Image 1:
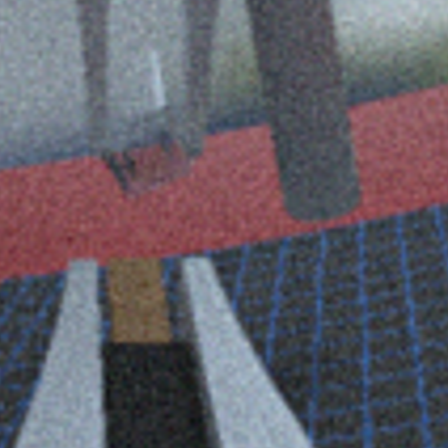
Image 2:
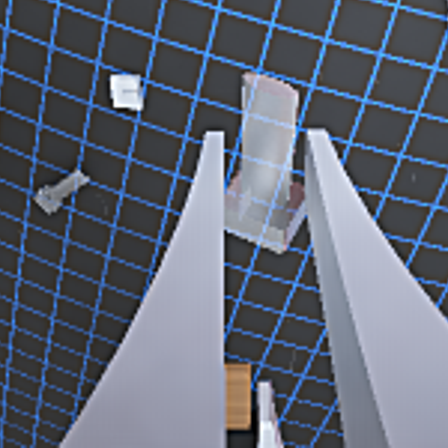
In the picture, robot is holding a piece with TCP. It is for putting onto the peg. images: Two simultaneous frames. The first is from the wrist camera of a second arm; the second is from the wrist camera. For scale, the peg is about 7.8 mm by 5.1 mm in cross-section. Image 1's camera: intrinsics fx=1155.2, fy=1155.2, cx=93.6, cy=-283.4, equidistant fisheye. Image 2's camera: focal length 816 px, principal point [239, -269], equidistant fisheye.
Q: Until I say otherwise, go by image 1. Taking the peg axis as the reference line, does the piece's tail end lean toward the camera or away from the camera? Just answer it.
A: toward
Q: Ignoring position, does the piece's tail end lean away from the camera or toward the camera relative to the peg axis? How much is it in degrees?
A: toward, 11.2°
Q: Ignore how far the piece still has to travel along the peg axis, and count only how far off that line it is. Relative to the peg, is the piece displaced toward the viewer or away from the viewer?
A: Away from the viewer
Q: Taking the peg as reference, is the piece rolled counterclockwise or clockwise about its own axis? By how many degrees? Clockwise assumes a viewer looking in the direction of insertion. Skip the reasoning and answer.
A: clockwise, 27.8°
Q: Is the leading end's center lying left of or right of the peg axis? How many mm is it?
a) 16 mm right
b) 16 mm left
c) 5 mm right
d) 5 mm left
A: c
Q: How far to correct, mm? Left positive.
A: 5 mm
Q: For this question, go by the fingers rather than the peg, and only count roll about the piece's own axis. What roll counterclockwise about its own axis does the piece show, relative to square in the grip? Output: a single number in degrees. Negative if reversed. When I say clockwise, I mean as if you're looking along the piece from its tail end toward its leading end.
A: -27.9
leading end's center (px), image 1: [148, 164]
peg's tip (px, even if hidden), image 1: [133, 269]
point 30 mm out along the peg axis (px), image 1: [125, 196]
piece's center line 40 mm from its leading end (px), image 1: [139, 73]
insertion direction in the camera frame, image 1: [0.01, -0.01, -1.00]
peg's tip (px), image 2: [235, 368]
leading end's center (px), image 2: [262, 220]
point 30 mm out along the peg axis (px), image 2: [235, 301]
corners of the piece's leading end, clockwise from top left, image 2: [244, 187], [307, 212], [282, 255], [217, 228]
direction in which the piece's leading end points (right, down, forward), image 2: [-0.01, 0.91, 0.41]
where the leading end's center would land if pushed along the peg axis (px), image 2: [258, 356]
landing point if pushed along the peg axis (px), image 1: [168, 288]
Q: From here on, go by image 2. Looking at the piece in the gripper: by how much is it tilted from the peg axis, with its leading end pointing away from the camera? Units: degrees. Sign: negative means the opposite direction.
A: 11.3
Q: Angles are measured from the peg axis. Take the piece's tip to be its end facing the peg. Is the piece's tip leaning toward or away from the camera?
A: It's leaning away from the camera.
